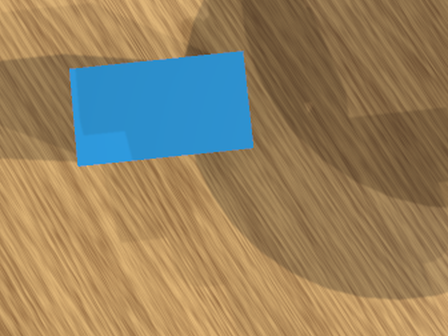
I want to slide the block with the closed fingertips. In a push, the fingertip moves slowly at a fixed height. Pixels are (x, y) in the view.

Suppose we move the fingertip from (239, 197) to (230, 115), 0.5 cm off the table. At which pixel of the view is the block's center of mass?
(165, 111)

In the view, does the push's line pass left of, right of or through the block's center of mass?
Right of it

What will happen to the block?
It slides, and turns counterclockwise by about 30° (seen from above).
